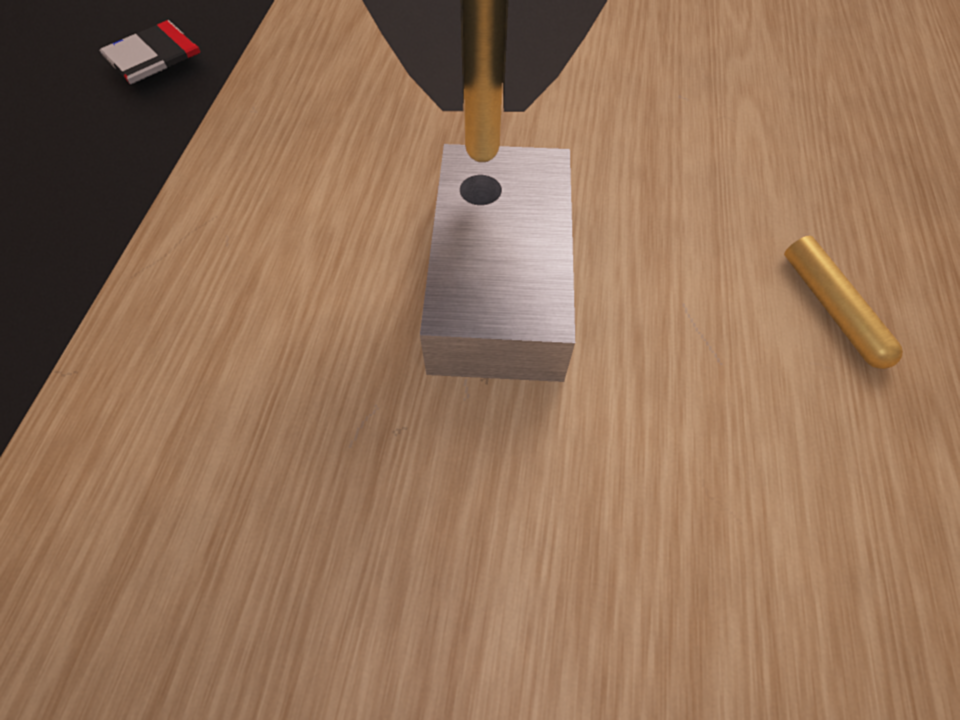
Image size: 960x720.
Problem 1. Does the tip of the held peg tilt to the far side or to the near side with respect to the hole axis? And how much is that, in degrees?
0°
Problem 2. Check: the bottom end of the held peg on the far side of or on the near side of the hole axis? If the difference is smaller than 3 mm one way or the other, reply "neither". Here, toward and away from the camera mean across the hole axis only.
neither
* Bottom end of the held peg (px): [482, 157]
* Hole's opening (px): [480, 189]
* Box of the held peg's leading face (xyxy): [474, 152, 489, 163]
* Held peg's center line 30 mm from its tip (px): [483, 40]
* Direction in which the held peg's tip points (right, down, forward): [-0.01, 0.50, 0.87]
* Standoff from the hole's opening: 10.6 mm
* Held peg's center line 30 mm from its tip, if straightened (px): [483, 41]
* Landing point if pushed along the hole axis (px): [481, 189]
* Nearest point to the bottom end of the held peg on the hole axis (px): [480, 157]
